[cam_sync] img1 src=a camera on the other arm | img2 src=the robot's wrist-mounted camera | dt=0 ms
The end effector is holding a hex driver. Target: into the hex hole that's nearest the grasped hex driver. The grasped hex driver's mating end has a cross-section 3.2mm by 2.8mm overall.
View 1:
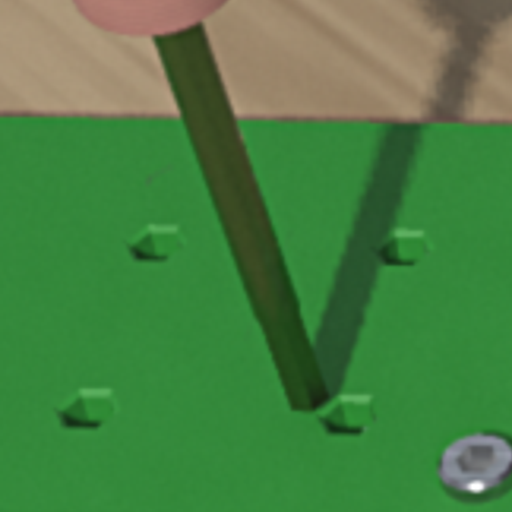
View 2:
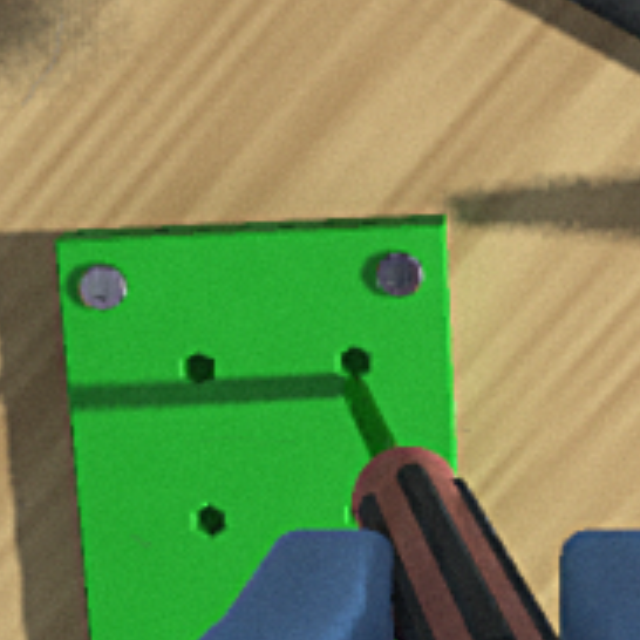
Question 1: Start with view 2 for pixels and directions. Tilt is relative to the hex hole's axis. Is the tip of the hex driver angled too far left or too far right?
Too far left

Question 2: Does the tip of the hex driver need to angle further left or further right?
Further right

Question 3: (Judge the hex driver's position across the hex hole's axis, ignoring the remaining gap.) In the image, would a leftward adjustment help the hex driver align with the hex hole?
Yes

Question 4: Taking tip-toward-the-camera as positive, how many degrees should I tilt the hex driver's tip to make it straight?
3.4 degrees

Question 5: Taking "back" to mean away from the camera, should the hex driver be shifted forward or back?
forward

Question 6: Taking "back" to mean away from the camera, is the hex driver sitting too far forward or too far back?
too far back
